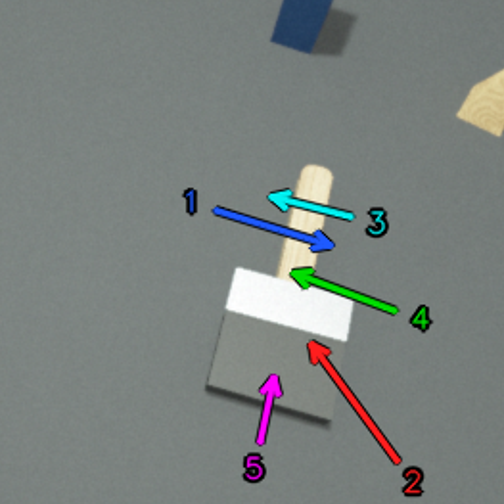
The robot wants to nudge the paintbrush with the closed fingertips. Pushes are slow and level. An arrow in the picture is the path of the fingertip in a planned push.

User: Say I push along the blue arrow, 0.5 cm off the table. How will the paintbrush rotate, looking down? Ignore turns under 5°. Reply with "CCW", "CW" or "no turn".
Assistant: CW
